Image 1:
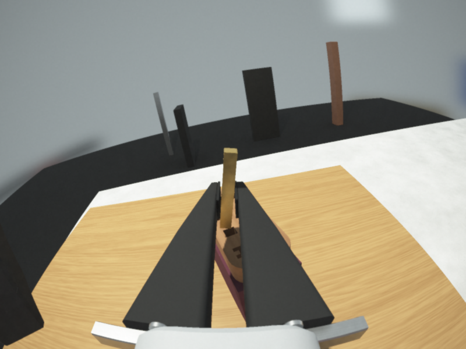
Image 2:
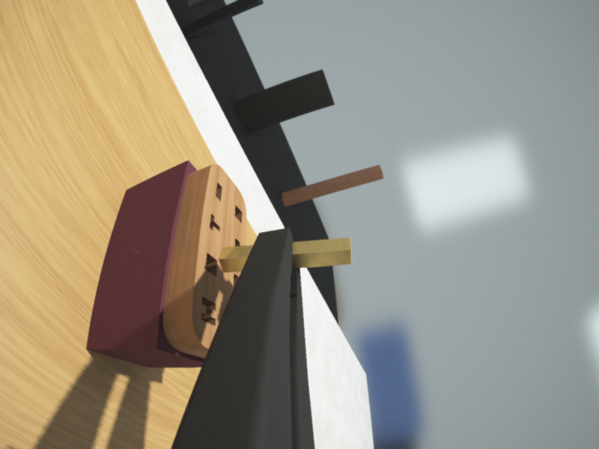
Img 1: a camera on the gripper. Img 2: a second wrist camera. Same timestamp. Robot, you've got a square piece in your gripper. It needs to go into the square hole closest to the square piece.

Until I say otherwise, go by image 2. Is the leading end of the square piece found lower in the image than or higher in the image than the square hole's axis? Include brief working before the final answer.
Tip at x=222, y=259, square hole at x=211, y=264
Gap along the axis ≈ 7.6 mm
Pushed straight in, it lands at x=208, y=263
Its miss has a component of 2.3 px toward the top of the picture
Scale that way ≈ 2.18 px/mm
Offset = 2.3 / 2.18 = 1.1 mm
Answer: higher

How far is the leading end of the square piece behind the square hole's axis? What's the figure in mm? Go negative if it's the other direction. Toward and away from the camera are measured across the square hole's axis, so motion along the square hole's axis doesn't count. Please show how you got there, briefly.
Image 2: tip at x=222, y=259, square hole at x=211, y=264
Image 1: tip at x=225, y=225, square hole at x=230, y=231
Let g be the gap along the axis, d the offset away from image 2's camera, and s the offset downward in image 2
s ≈ -1.1 mm
In image 2 it looks 5.3 mm out along the axis: 0.85 g + 0.53 d = 5.3
In image 1 it looks -2.2 mm across the axis (right is positive): 0.7 d + 0.71 s = -2.2
Solving: g = 7.5 mm, d = -2.0 mm
Answer: -2.0

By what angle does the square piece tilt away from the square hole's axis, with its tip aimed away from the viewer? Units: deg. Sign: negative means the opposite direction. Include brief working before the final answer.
If it were straight, the square piece would be seen about 60° from end-on
It's seen about 70° from end-on
Its tail end leans 70 - 60 = 10° away from the viewer, so its tip points toward the viewer
Answer: -10

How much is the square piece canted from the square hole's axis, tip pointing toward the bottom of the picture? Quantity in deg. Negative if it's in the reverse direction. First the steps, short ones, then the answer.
Tip at x=222, y=259
50 mm back along its center line: x=336, y=251
If it were straight, that would be at x=332, y=231
The difference has a component of 21.4 px toward the bottom of the picture
At about 2.45 px/mm, that's 21.4 / 2.45 = 8.7 mm
Its tail end leans asin(8.7 / 50) = 10° that way, so its tip points toward the top of the picture
Answer: -10

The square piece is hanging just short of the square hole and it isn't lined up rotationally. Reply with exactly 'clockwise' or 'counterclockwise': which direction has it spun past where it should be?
clockwise

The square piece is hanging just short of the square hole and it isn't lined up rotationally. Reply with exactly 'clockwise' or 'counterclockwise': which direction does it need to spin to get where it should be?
counterclockwise
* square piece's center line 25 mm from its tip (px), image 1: x=227, y=195
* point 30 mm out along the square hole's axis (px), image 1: x=222, y=198
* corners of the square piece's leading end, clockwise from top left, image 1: x=220, y=221, x=230, y=222, x=231, y=229, x=219, y=228
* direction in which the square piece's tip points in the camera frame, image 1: [-0.07, 0.91, 0.42]
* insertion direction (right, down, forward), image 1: [0.17, 0.88, 0.44]
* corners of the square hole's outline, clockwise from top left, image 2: x=207, y=252, x=217, y=260, x=216, y=277, x=205, y=269
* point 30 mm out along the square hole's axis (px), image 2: x=270, y=250
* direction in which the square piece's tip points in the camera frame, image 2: [-0.99, 0.08, 0.07]
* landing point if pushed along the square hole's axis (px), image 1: x=227, y=233

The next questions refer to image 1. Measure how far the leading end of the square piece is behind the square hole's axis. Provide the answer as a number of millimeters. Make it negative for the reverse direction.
-0.7
